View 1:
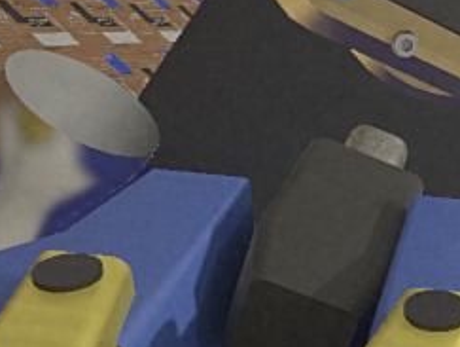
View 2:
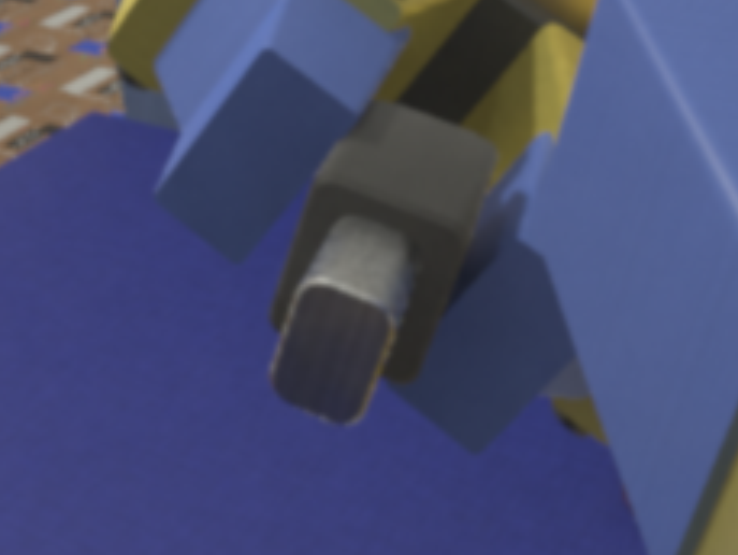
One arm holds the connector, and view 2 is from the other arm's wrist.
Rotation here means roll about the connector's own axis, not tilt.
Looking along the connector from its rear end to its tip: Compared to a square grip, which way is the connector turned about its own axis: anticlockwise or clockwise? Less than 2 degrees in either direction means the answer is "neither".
clockwise
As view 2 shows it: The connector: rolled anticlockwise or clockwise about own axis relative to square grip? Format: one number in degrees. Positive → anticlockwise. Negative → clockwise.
+18
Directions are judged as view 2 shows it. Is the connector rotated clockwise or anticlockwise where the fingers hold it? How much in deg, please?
anticlockwise, 18 degrees
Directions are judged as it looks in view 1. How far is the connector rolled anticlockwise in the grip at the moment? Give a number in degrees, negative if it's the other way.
-18
